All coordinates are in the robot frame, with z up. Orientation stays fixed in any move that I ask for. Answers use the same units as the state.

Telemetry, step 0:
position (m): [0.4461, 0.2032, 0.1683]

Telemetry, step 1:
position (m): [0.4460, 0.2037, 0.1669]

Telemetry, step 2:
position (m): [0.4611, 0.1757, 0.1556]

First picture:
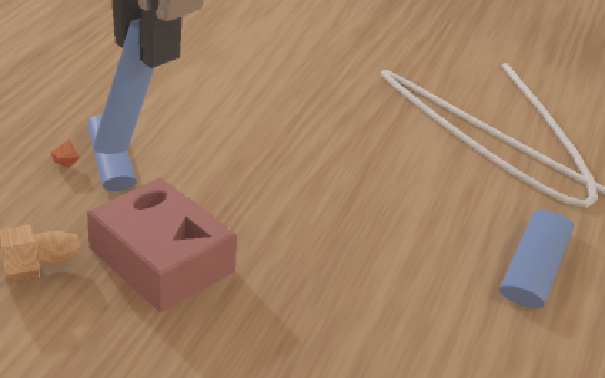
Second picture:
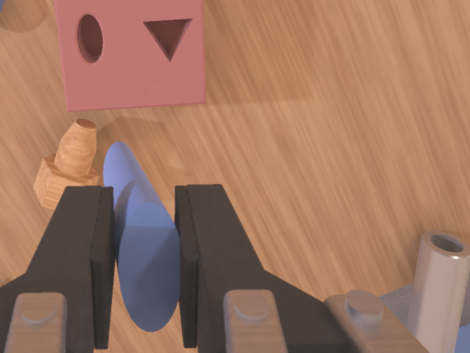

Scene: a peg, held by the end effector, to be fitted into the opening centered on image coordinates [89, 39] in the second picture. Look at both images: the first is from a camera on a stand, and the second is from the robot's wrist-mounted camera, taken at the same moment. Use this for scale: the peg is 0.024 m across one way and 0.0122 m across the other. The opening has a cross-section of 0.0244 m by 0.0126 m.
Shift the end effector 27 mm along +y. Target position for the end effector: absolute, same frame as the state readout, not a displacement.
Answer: [0.4611, 0.2027, 0.1556]

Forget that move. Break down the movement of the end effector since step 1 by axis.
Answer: [0.0151, -0.0280, -0.0113]
